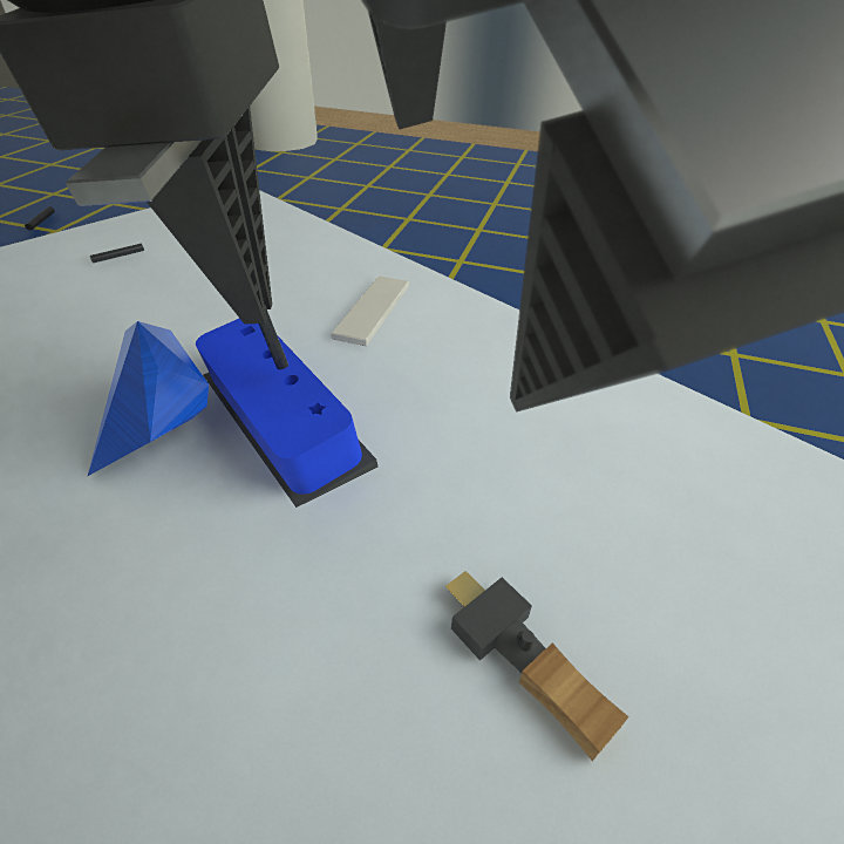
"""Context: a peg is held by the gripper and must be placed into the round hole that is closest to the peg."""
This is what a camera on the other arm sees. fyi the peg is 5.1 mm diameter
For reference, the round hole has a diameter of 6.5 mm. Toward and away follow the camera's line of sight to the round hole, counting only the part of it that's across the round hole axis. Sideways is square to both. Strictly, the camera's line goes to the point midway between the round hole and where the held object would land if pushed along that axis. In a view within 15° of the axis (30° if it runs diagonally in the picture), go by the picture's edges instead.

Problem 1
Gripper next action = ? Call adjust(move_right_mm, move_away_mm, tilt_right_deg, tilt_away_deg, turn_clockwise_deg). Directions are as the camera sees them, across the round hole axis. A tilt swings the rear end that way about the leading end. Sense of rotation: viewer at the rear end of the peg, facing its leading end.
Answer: adjust(1.3, -1.1, 2, -8, 0)
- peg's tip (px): [282, 366]
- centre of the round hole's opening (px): [291, 380]
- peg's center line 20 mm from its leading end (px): [265, 323]
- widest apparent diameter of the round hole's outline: 16 px
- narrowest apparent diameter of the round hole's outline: 10 px
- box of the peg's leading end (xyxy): [276, 362, 288, 369]
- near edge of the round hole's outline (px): [292, 384]
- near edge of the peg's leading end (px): [283, 369]
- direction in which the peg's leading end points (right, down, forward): [0.16, 0.76, 0.63]
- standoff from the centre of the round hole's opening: 7.4 mm
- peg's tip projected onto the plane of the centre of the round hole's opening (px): [287, 379]
